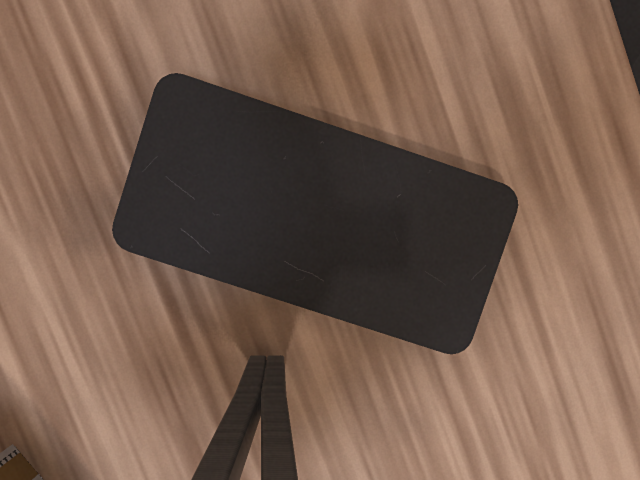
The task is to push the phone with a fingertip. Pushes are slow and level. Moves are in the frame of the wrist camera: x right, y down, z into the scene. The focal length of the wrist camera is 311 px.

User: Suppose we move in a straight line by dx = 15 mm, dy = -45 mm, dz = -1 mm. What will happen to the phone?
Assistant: It slides along with almost no turn.
